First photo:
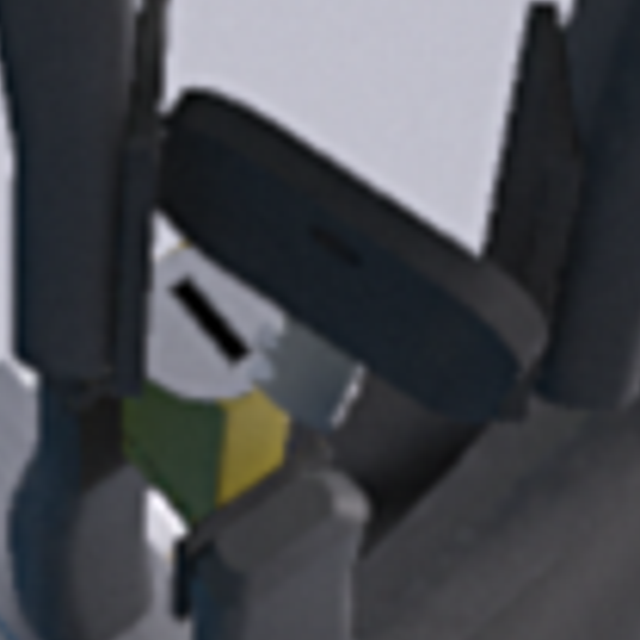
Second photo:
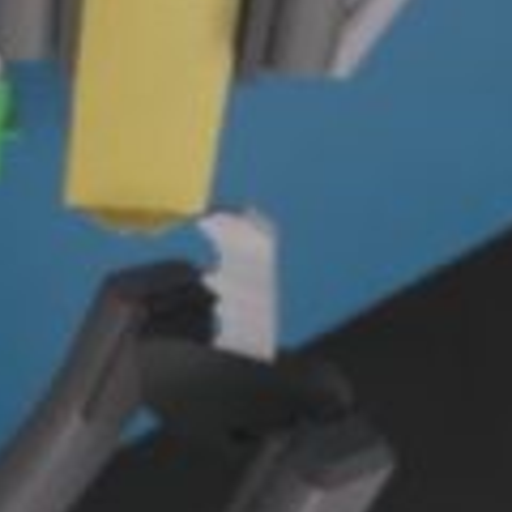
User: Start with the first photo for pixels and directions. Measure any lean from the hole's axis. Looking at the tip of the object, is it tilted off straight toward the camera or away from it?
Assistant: Away
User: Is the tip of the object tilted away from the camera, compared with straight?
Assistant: Yes
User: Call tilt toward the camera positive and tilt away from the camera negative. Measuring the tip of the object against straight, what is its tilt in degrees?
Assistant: -12°
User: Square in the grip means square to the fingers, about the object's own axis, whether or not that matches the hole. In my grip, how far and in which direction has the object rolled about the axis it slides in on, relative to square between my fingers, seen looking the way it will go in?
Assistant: 31° clockwise
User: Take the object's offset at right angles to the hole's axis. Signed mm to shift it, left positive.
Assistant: 7.4 mm
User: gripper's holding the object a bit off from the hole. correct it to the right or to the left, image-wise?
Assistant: to the left
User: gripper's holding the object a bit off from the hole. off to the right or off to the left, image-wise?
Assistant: to the right
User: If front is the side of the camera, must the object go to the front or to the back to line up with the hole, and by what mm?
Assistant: To the back, 8.4 mm.
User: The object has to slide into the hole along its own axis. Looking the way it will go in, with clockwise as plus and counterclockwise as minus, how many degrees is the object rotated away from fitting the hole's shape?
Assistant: -18°
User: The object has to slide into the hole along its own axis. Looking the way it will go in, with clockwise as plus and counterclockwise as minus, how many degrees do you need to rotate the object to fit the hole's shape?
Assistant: +18°
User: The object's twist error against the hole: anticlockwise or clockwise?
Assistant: The twist error is anticlockwise.
